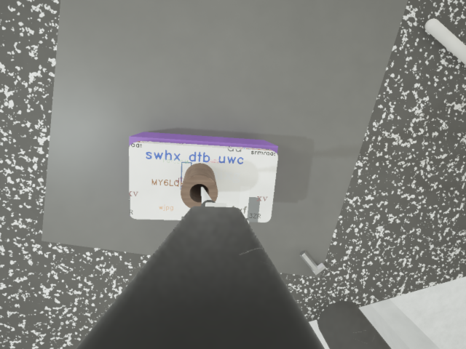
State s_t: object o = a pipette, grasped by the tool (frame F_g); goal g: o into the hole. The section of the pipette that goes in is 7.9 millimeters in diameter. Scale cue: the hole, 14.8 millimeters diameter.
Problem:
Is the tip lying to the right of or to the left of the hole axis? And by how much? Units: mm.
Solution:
Right, 2.1 mm
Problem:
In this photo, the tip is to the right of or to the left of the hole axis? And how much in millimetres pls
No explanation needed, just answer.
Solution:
Right, 2.1 mm
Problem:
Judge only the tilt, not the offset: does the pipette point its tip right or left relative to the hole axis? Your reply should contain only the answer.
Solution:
Left
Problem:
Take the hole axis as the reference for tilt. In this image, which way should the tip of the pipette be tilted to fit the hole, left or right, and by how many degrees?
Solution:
Right, 4 degrees
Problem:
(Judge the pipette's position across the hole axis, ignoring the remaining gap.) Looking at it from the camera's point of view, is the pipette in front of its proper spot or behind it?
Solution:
front
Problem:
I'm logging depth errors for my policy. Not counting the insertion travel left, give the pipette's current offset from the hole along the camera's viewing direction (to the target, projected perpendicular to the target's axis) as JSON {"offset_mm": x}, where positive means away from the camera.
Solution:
{"offset_mm": -4.4}
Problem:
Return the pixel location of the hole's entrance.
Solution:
(199, 193)
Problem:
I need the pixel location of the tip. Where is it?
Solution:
(202, 188)
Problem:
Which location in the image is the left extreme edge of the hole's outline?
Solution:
(189, 193)
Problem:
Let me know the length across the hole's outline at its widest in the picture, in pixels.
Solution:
20 px
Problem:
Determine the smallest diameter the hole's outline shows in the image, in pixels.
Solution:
19 px
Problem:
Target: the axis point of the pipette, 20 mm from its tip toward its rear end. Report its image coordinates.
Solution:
(204, 195)
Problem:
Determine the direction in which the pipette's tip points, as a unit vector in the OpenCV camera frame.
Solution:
[-0.20, -0.20, 0.96]
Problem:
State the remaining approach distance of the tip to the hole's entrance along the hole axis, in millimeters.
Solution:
Can't tell exactly from this far: about 0 to 17 mm. A closer look would help.
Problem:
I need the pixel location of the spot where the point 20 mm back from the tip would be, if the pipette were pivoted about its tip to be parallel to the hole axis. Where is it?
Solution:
(202, 196)
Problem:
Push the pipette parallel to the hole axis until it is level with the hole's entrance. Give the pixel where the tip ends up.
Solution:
(202, 187)
